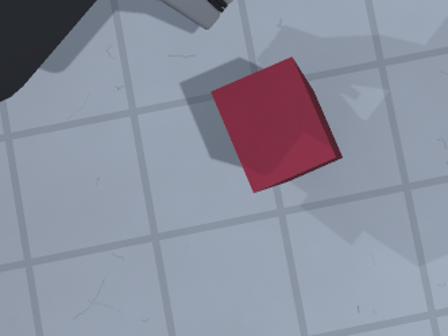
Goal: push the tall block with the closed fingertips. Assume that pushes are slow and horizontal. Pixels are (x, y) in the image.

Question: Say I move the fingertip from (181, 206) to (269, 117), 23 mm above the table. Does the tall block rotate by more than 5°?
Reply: Yes
